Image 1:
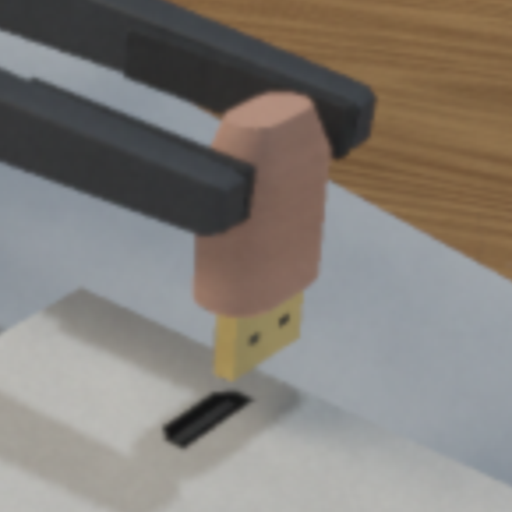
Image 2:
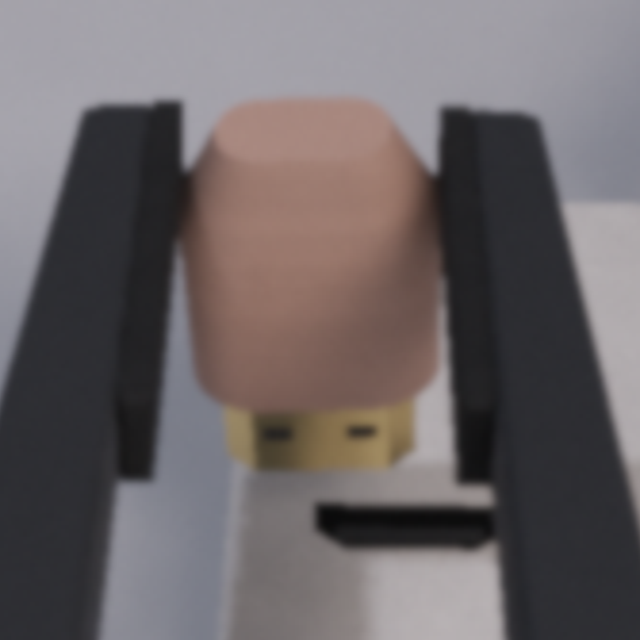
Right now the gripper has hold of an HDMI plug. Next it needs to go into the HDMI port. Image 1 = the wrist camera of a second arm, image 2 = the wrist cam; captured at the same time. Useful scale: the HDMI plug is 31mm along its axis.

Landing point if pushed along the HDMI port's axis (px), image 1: [245, 398]
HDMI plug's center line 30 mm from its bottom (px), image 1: [267, 117]
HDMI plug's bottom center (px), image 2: [322, 450]
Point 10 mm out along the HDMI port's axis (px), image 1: [211, 348]
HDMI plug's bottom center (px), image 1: [251, 355]
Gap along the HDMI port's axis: 6.3 mm
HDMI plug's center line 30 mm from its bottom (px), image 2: [303, 138]
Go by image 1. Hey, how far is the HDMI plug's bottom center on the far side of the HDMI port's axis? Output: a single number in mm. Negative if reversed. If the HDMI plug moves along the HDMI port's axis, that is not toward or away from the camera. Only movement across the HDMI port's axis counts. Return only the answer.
4.8
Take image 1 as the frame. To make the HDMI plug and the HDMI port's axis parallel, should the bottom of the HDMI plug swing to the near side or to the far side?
Far side
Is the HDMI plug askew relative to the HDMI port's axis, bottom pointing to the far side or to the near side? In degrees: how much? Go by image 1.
Near side, 5°
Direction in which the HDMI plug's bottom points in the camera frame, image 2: [0.03, 0.77, 0.63]
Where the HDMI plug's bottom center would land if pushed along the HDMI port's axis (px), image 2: [322, 512]
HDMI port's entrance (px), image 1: [204, 416]
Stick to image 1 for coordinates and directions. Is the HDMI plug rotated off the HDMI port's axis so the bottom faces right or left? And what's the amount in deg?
Right, 3°
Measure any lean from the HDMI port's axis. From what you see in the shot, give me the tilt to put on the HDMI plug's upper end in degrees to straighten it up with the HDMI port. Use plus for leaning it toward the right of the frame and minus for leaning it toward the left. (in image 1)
3°
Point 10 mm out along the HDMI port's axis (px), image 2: [413, 426]
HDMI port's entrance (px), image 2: [410, 526]
